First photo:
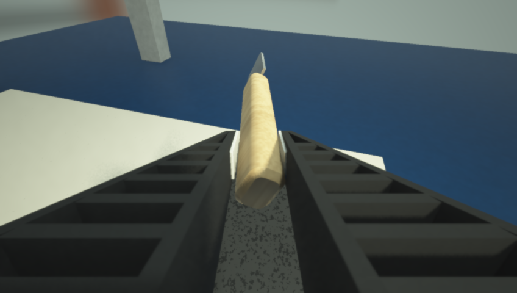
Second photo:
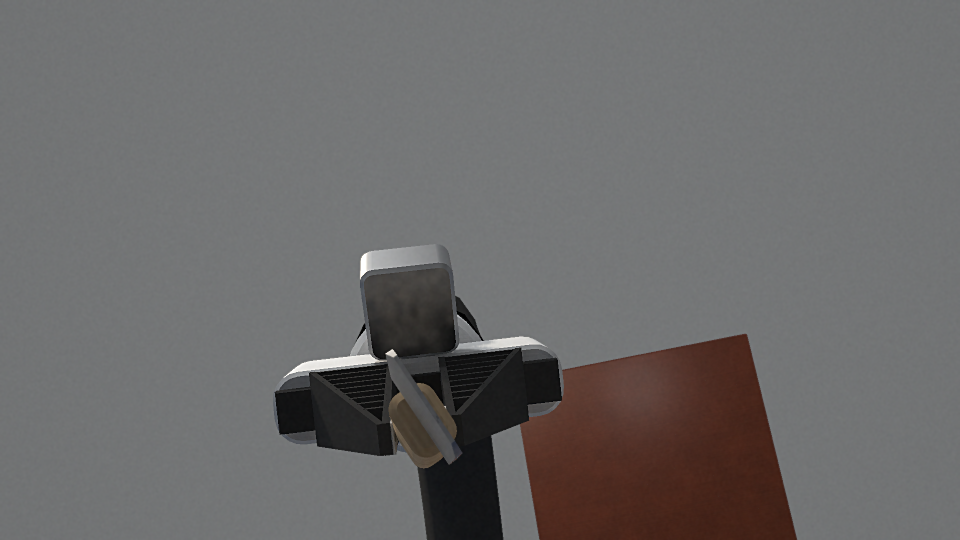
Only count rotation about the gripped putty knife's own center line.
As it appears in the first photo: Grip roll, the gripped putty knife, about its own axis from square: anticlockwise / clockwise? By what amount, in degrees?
Clockwise, 27.6°

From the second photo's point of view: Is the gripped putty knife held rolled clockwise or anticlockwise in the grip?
Anticlockwise
